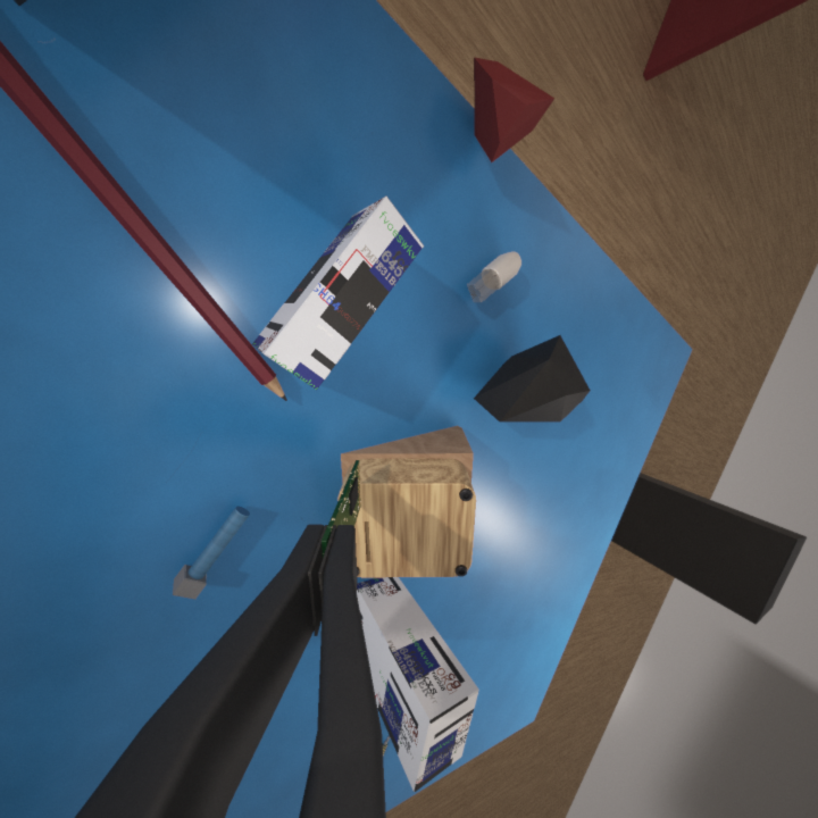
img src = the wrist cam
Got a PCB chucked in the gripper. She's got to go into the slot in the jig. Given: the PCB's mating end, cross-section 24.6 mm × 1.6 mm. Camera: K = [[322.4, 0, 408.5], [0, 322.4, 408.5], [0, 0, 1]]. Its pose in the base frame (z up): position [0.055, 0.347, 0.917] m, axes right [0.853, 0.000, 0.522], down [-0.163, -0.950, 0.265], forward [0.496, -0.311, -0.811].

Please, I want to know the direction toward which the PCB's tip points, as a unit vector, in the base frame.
[0.55, -0.02, -0.83]
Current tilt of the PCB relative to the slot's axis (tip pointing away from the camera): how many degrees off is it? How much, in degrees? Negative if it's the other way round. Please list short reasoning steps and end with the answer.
If it were straight, the PCB would be seen about 32° from end-on
It's seen about 32° from end-on
Its tail end leans 32 - 32 = 0°
So: 0
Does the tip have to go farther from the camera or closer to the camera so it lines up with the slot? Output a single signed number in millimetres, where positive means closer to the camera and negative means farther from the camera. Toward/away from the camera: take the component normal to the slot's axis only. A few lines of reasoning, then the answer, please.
Tip at (358, 483), slot at (367, 543)
Gap along the axis ≈ 1.4 mm
Pushed straight in, it lands at (358, 482)
Its miss has a component of 58.3 px closer to the camera
Scale that way ≈ 1.74 px/mm
Offset = 58.3 / 1.74 = 33.5 mm
So: -33.5
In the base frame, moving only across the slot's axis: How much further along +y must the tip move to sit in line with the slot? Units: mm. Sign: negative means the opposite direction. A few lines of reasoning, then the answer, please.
Move right ≈ 10.1 mm, along [0.84, -0.22, 0.50]
Move farther from the camera ≈ 33.5 mm, along [-0.18, -0.98, -0.11]
y: 10.1 × -0.22 + 33.5 × -0.98 = -35.1 mm
So: -35.1
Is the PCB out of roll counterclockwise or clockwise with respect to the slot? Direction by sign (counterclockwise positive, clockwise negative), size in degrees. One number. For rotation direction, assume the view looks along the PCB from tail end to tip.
-1
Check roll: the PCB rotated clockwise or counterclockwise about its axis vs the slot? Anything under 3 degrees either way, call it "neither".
neither
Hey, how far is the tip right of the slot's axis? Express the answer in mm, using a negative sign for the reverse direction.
-10.1
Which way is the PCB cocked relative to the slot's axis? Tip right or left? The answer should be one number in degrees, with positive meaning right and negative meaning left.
3
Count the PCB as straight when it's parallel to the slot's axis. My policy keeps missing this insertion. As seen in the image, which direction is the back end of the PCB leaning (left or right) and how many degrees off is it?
Left, 3 degrees
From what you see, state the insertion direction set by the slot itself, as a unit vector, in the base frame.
[0.52, 0.00, -0.86]
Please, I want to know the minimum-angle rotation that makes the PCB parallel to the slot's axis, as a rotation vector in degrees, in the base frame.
[1, 2, 0]
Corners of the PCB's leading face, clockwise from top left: (356, 459), (359, 459), (360, 506), (357, 506)
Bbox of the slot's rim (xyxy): [364, 522, 370, 563]
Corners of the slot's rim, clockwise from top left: (364, 522), (368, 522), (370, 563), (366, 563)
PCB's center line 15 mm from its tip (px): (351, 502)
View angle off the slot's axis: 41 degrees
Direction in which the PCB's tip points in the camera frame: [0.03, -0.30, 0.95]
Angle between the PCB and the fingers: 3 degrees
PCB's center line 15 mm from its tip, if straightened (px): (353, 502)
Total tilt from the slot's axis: 3 degrees
